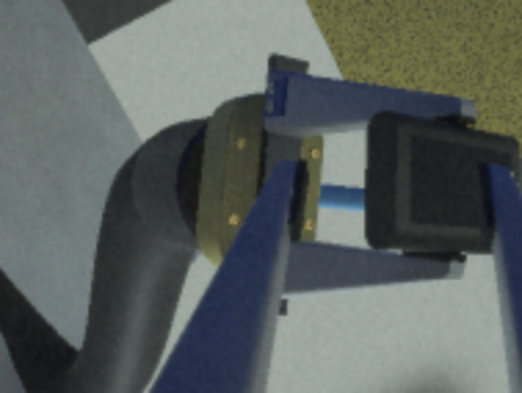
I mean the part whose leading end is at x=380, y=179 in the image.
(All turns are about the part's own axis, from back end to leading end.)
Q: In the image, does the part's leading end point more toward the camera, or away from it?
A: toward
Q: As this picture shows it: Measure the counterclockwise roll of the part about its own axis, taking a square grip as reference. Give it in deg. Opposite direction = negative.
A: 6
